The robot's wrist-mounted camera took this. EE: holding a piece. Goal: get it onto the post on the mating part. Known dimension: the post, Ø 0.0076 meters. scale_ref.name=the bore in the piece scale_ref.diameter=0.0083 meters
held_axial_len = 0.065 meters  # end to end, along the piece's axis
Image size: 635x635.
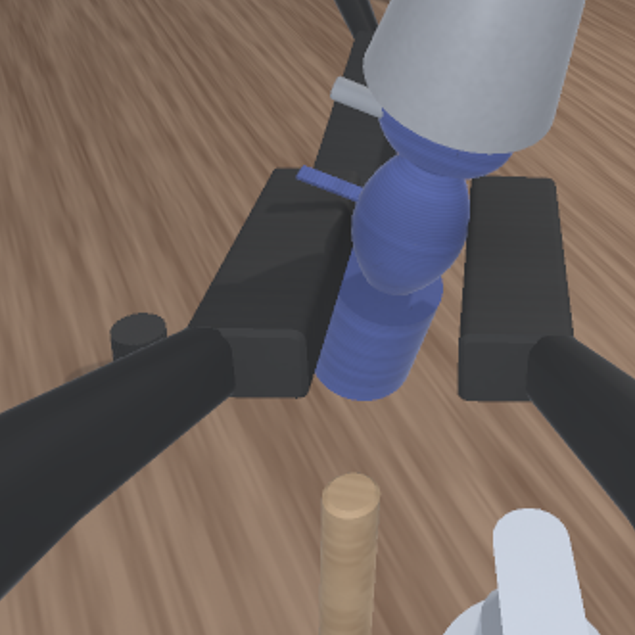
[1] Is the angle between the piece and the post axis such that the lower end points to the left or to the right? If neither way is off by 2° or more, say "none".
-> Left
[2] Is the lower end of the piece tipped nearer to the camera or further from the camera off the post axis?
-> Further
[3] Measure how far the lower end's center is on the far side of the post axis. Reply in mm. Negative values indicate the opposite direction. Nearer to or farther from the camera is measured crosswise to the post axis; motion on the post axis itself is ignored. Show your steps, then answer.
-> Lower end at [361, 357], post at [351, 491]
Gap along the axis ≈ 20.7 mm
Pushed straight on, it lands at [355, 475]
Its miss has a component of 16.3 px further from the camera
Scale that way ≈ 5.9 px/mm
Offset = 16.3 / 5.9 = 2.8 mm
Answer: +2.8
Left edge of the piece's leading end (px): [310, 353]
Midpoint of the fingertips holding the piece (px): [416, 198]
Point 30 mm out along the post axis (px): [359, 312]
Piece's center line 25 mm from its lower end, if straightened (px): [369, 185]
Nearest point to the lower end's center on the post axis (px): [356, 372]
